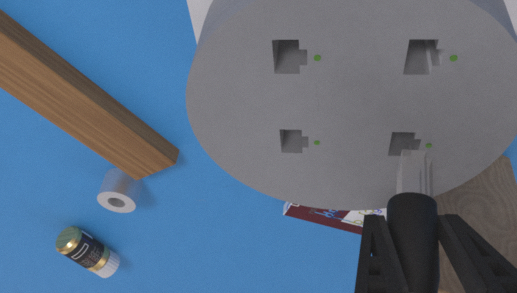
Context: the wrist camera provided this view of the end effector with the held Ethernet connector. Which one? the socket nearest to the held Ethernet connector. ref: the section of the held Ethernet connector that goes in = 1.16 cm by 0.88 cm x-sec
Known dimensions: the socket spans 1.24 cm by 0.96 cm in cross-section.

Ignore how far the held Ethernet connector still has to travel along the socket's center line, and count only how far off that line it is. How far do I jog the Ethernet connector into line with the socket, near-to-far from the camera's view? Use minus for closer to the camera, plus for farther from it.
+10 mm
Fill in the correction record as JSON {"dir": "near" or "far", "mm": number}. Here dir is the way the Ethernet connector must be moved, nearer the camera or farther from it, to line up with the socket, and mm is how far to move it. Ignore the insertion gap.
{"dir": "far", "mm": 10}
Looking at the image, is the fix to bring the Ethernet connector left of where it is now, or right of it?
The fix is to bring it left.
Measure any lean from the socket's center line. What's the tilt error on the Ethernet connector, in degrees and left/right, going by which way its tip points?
5° right
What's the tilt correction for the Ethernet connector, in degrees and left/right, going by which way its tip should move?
5° left
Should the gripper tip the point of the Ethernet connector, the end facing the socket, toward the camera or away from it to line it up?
Away from it
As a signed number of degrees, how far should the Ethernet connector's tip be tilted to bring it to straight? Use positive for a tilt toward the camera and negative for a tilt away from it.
-2°
